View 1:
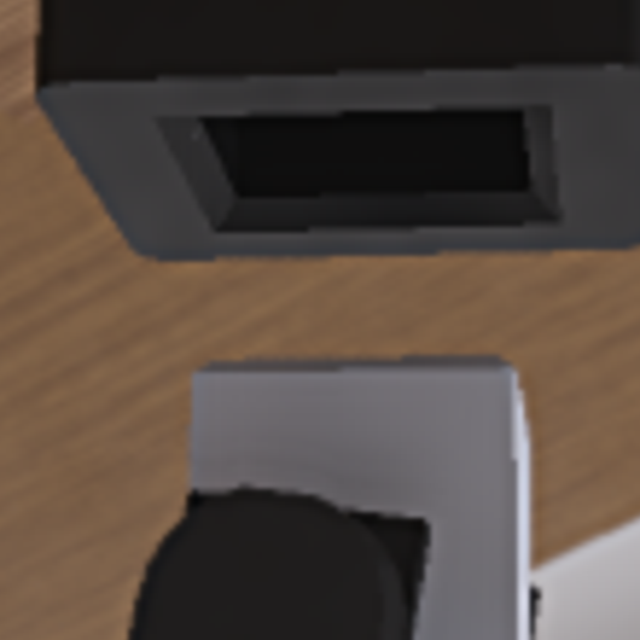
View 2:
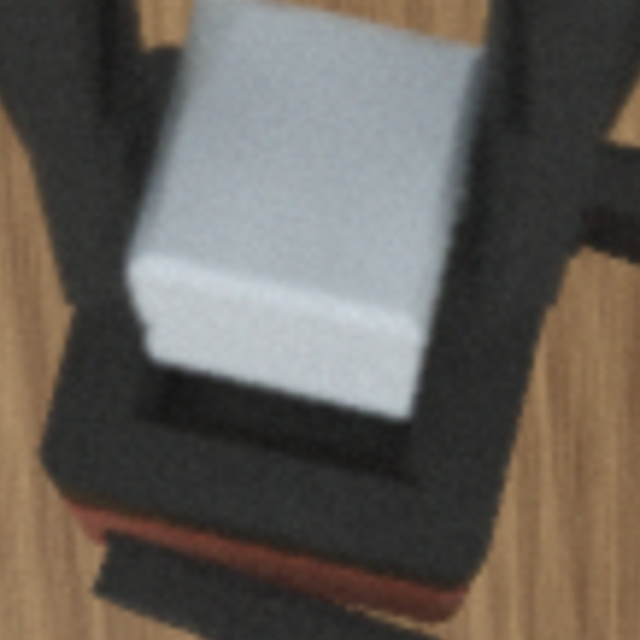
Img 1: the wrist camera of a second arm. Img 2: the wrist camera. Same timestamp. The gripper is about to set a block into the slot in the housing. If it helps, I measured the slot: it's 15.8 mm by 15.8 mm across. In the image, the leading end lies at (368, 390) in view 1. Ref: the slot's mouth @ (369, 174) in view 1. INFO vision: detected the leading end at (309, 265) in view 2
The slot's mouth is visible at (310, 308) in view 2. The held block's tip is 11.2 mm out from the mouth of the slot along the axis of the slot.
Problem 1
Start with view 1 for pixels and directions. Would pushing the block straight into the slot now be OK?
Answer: Yes. It's lined up and straight, so slide it straight in.
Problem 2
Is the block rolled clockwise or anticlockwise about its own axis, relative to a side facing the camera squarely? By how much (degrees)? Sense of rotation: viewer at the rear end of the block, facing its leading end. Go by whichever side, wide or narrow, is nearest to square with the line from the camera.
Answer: 6 degrees anticlockwise
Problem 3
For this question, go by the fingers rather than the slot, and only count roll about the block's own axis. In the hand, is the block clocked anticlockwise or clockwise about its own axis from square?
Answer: Clockwise
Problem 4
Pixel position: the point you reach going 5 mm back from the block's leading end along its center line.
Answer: (367, 490)
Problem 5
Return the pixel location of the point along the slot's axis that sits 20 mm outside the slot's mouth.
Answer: (369, 568)
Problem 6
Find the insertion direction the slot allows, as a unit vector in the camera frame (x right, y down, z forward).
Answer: [0.00, -0.97, 0.25]
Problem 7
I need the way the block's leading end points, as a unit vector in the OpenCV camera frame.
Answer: [0.01, -0.97, 0.25]
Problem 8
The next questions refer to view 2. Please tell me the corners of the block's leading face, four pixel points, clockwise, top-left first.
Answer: (225, 130), (447, 182), (395, 402), (171, 349)
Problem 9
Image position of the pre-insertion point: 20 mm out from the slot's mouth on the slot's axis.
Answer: (310, 229)
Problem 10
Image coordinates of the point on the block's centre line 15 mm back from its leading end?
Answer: (310, 197)
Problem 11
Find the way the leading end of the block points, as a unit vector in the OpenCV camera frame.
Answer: [0.00, 0.07, 1.00]
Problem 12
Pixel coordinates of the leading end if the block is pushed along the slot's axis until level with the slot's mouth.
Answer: (309, 307)
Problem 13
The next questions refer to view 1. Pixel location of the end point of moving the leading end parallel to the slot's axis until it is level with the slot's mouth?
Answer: (368, 174)
